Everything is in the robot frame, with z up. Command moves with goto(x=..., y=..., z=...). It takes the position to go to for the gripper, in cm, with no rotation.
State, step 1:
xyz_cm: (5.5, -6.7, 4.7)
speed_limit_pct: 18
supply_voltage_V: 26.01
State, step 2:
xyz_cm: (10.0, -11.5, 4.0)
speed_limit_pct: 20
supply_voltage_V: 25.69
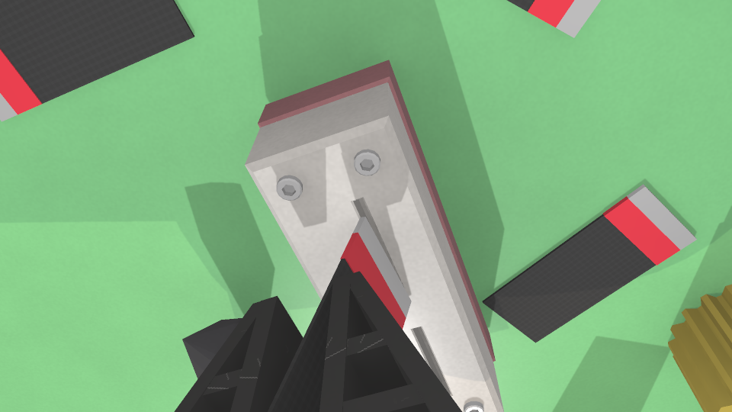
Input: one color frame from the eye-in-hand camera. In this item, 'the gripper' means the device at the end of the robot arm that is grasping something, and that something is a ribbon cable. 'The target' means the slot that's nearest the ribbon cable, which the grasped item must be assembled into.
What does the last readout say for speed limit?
20%

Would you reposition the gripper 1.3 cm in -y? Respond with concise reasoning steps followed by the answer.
Now at (10.0, -11.5, 4.0)
Move by (0.0, -1.3, 0.0)
x: 10.0 + 0.0 = 10.0
y: -11.5 - 1.3 = -12.8
z: 4.0 + 0.0 = 4.0
Answer: goto(x=10.0, y=-12.8, z=4.0)
